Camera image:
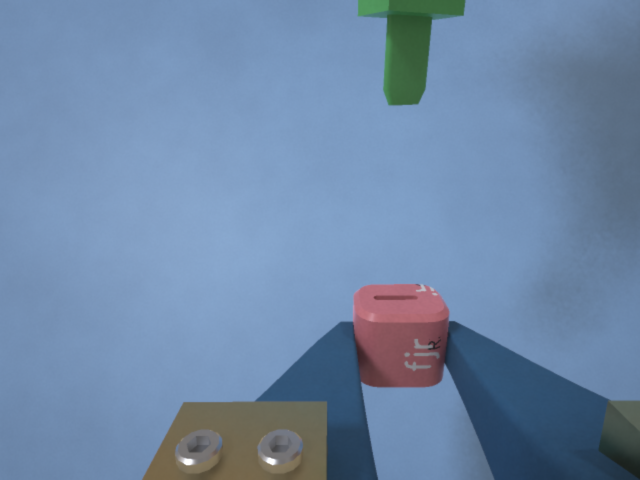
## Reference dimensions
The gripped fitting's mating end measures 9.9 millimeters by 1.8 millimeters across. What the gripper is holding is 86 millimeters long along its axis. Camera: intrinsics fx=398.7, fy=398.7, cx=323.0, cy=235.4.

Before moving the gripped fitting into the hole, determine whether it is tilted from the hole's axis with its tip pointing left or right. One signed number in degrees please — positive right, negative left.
-2
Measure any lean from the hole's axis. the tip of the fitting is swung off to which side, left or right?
left
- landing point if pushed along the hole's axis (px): (394, 294)
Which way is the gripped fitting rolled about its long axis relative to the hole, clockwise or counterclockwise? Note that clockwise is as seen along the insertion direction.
counterclockwise
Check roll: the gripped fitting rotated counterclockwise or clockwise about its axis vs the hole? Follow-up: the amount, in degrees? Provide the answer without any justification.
counterclockwise, 28°
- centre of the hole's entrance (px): (395, 297)
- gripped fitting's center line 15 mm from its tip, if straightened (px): (407, 20)
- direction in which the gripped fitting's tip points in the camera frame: [0.00, 0.92, 0.39]
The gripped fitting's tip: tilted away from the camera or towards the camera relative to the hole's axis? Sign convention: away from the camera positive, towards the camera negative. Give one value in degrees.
+3
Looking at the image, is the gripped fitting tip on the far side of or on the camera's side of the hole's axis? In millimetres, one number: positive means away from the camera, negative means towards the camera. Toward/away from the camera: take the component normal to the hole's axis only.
+1.5
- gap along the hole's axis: 42.2 mm
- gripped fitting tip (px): (403, 104)
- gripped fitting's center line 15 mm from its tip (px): (410, 19)
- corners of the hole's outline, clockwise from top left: (373, 295), (416, 295), (418, 299), (374, 299)
